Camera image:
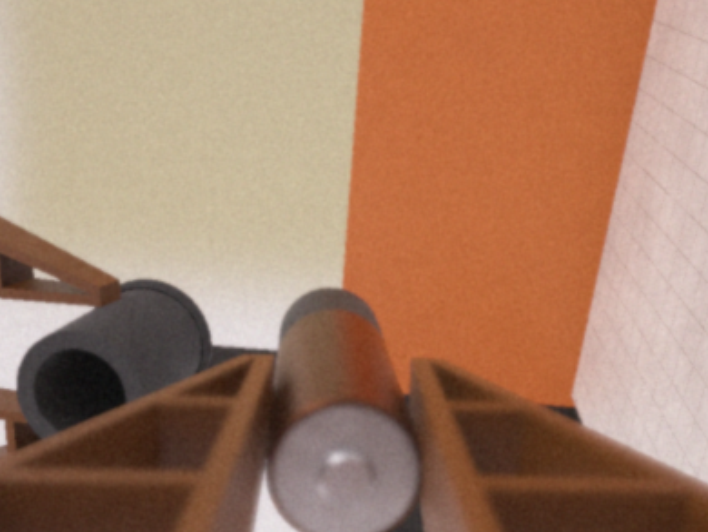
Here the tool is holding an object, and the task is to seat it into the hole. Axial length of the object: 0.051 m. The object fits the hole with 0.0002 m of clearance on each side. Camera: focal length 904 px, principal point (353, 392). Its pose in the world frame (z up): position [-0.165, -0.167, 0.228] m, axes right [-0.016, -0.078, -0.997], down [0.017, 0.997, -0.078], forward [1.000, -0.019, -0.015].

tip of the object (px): (329, 336)
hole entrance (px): (79, 395)
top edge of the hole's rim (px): (74, 348)
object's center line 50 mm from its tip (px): (345, 475)
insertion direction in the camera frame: [0.13, -0.31, 0.94]
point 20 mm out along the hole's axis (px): (16, 443)
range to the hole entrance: 14.4 cm
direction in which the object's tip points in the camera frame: [-0.05, -0.31, 0.95]
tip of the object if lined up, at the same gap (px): (75, 398)
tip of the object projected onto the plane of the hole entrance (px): (331, 334)
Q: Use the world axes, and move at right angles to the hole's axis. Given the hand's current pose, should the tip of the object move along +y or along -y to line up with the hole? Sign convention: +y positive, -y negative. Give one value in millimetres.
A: 11.6
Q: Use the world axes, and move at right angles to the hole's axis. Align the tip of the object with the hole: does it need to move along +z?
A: yes
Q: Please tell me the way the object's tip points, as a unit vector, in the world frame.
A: [0.95, -0.32, 0.06]
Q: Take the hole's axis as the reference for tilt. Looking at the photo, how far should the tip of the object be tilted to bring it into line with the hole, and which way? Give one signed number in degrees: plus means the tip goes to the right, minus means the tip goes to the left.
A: 11°
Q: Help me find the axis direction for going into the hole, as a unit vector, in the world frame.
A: [0.93, -0.34, -0.12]
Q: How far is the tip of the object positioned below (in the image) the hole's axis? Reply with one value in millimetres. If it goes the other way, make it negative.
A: -10.9
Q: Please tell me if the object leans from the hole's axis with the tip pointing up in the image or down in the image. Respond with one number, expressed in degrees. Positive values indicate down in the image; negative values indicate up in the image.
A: 1
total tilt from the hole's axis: 11 deg
